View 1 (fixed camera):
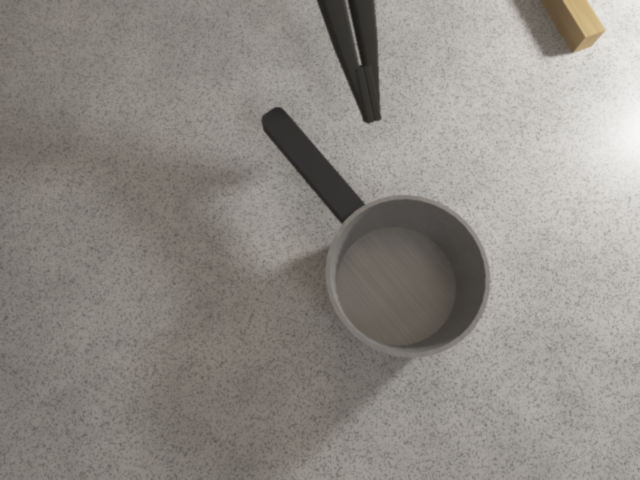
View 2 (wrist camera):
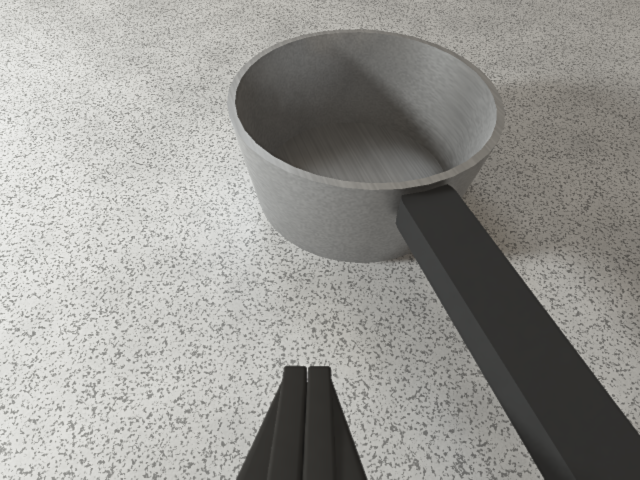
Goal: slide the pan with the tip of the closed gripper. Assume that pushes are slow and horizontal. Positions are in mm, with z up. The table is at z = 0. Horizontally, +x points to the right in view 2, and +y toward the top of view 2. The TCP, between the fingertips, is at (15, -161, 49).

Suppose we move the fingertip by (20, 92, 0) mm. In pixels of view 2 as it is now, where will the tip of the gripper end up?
(360, 164)

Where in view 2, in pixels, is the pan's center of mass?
(363, 162)

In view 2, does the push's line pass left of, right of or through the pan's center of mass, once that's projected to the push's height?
Through it

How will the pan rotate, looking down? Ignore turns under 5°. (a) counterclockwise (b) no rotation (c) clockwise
b
